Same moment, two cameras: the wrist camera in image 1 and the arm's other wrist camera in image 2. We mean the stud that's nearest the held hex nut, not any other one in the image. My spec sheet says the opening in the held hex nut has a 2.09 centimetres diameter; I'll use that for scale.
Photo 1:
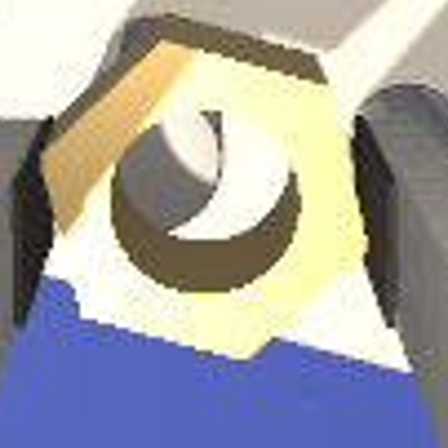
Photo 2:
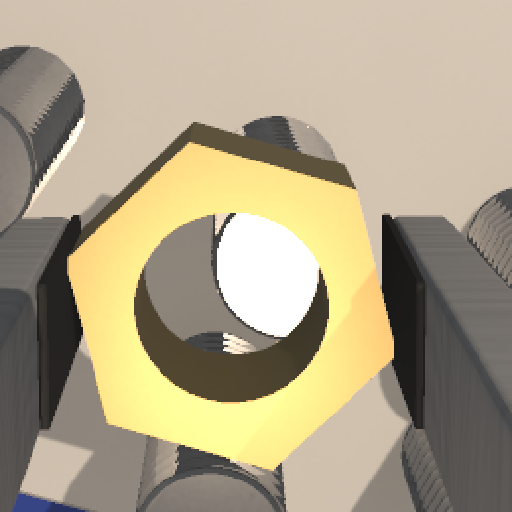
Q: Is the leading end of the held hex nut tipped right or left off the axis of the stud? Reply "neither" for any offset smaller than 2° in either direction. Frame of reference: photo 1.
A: neither
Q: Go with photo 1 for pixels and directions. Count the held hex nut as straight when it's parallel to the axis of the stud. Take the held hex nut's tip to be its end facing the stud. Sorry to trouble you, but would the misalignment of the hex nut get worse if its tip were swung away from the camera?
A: No
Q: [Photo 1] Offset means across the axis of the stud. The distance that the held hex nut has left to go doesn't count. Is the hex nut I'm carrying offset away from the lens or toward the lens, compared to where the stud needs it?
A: It's offset toward the lens.
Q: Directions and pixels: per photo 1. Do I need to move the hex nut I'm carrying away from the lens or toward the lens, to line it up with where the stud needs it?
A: I need to move it away from the lens.
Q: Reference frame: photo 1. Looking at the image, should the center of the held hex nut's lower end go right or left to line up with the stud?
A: left
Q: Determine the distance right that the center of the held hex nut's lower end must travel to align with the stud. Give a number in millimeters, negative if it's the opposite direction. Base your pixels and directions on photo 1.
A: -7.2
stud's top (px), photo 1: (144, 160)
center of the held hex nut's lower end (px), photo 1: (204, 157)
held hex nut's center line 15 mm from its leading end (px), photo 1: (204, 197)
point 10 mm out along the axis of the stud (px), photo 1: (140, 183)
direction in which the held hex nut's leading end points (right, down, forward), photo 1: [0.00, -0.17, 0.99]
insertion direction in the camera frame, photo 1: [0.01, -0.14, 0.99]
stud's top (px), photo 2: (291, 264)
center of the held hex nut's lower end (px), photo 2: (231, 270)
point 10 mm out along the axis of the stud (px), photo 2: (295, 288)
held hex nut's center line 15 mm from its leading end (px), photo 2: (231, 303)
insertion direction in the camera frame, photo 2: [0.01, -0.14, 0.99]
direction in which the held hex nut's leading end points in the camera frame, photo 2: [0.01, -0.10, 0.99]
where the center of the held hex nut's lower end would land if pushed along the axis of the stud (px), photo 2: (231, 268)
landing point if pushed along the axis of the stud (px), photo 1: (204, 156)
